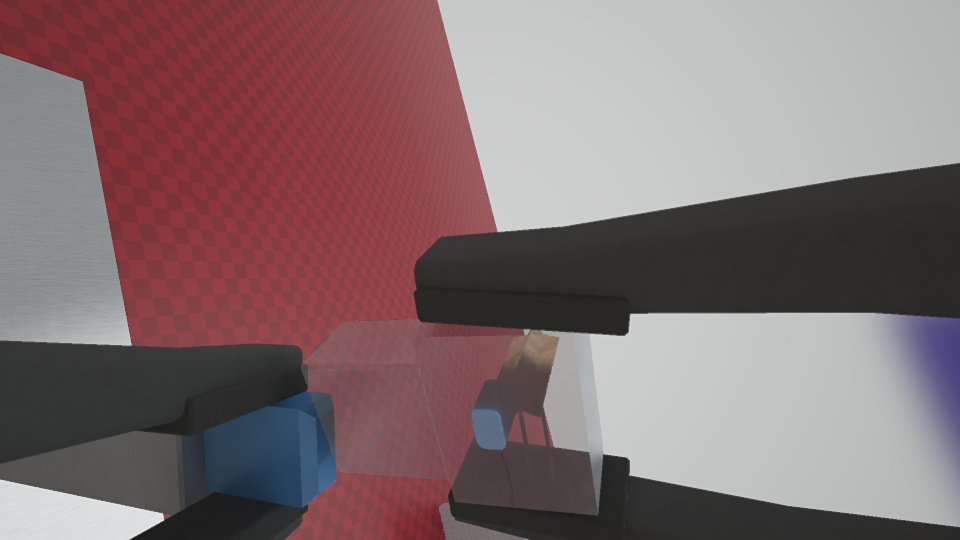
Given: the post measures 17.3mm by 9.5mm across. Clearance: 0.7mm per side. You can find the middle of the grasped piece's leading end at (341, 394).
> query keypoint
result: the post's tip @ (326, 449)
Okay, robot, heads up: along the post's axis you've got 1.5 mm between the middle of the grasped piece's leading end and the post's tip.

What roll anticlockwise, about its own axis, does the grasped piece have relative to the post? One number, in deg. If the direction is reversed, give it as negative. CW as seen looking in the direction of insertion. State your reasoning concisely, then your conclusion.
Across its leading end, its midline runs from (322, 340) to (358, 444)
Matched to the post, that would run from (335, 332) to (346, 457)
So it's rolled about 21° anticlockwise
Final answer: 21
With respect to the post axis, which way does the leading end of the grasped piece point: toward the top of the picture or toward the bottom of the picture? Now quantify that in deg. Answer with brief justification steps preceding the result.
Leading end at (341, 394)
30 mm back along its center line: (500, 398)
If it were straight, that would be at (500, 410)
The difference has a component of 11.1 px toward the top of the picture
At about 6.34 px/mm, that's 11.1 / 6.34 = 1.8 mm
Its tail end leans asin(1.8 / 30) = 3° that way, so its leading end points toward the bottom of the picture
Final answer: 3° down
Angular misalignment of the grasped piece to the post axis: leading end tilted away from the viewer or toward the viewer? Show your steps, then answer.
If it were straight, the grasped piece would be seen about 58° from end-on
It's seen about 57° from end-on
Its tail end leans 58 - 57 = 1° toward the viewer, so its leading end points away from the viewer
Final answer: Away
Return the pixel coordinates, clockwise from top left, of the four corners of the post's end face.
(315, 418), (333, 408), (336, 479), (318, 493)
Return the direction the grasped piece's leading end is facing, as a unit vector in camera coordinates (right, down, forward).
[-0.94, 0.06, 0.33]
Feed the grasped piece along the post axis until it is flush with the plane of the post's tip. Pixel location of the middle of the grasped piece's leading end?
(334, 394)
